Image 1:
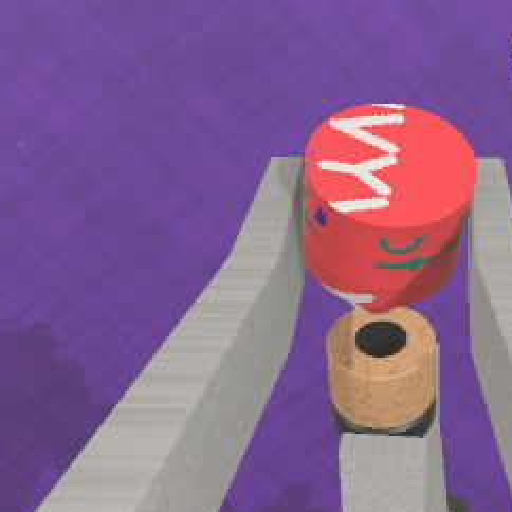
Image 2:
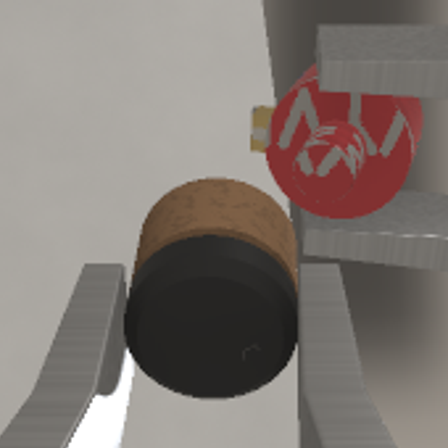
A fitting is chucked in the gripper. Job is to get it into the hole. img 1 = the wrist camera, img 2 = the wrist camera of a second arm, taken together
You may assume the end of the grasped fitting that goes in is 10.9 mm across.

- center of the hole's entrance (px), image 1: (381, 338)
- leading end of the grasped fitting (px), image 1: (374, 291)
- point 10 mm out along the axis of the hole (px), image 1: (379, 302)
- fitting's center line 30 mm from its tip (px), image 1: (389, 178)
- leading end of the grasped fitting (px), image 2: (323, 173)
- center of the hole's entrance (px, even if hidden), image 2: (218, 246)
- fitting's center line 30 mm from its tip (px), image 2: (351, 125)
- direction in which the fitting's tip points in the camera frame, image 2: [-0.21, 0.38, -0.90]
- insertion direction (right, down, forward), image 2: [0.00, 0.52, -0.85]
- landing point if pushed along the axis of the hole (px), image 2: (330, 256)
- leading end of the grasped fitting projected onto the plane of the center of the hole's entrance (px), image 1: (379, 397)
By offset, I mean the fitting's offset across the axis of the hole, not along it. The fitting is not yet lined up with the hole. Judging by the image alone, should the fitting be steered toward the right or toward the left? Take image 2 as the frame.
Toward the left
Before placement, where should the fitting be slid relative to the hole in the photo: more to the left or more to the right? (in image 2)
It should be slid more to the left.
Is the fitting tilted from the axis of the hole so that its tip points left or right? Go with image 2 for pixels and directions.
left
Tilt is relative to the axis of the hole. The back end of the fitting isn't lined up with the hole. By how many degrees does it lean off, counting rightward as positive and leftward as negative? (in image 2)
+12°
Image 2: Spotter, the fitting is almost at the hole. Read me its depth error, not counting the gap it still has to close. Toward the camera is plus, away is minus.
-1.7 mm
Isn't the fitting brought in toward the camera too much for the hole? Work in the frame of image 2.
No
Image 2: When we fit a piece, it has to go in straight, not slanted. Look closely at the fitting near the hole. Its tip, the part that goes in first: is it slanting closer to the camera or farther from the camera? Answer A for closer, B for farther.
A
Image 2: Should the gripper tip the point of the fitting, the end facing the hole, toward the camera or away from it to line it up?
Away from it
